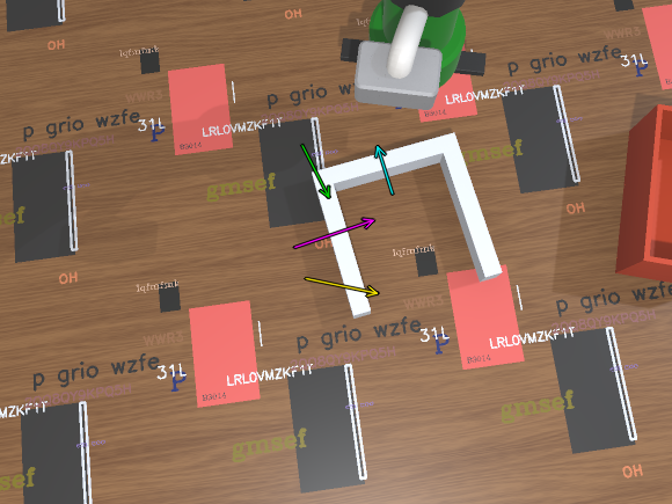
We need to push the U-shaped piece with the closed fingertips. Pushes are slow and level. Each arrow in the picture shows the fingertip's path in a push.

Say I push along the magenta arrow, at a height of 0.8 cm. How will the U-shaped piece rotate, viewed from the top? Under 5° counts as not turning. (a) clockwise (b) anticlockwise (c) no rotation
c
